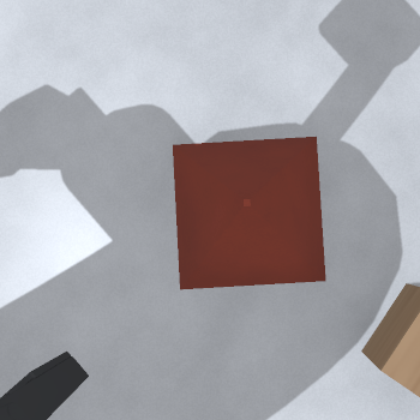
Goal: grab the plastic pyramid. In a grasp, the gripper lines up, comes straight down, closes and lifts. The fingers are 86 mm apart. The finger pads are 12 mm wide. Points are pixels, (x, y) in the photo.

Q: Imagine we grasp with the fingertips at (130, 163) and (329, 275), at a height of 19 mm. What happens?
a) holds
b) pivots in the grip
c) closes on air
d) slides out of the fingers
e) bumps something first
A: d
